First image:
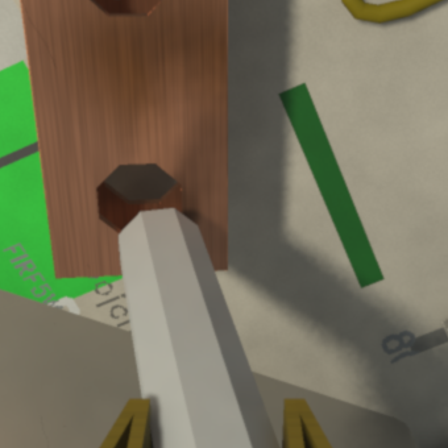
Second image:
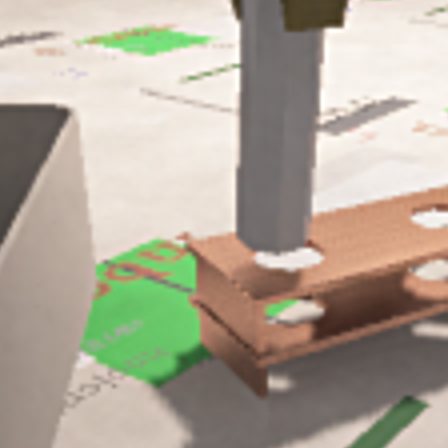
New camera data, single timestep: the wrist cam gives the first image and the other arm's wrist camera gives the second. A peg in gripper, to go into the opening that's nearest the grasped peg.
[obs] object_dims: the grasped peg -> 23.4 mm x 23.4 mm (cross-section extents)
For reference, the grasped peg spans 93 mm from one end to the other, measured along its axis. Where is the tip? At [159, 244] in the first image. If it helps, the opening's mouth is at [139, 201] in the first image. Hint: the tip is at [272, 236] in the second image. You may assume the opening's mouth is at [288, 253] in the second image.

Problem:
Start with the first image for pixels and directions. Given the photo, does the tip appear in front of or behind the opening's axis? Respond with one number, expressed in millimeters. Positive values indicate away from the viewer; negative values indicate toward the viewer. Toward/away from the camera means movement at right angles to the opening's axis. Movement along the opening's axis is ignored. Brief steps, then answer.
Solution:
The first image: tip at [159, 244], opening at [139, 201]
The second image: tip at [272, 236], opening at [288, 253]
Let g be the gap along the axis, d the offset away from the first image's camera, and s the offset to the right in the first image
s ≈ 6.3 mm
In the first image it looks 12.2 mm out along the axis: 0.48 g + 0.88 d - 0.03 s = 12.2
In the second image it looks 5.9 mm out along the axis: 0.91 g - 0.17 d - 0.37 s = 5.9
Solving: g = 10.6 mm, d = 8.3 mm
So: 8.3

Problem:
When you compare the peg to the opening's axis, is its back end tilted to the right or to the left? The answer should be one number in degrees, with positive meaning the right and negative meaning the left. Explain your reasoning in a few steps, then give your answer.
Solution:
Tip at [159, 244]
50 mm back along its center line: [188, 356]
If it were straight, that would be at [157, 359]
The difference has a component of 31.2 px to the right
At about 4.32 px/mm, that's 31.2 / 4.32 = 7.2 mm
Its back end leans asin(7.2 / 50) = 8° that way, so its tip points to the left
So: 8
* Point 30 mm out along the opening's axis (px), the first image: [136, 256]
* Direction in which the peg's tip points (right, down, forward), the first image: [-0.23, -0.42, 0.88]
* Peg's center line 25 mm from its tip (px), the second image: [276, 169]
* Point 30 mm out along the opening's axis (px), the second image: [286, 172]
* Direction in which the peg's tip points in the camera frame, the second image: [-0.11, 0.83, 0.54]
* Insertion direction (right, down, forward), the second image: [-0.03, 0.90, 0.44]
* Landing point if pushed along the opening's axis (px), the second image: [273, 264]
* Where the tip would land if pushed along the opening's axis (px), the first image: [159, 226]
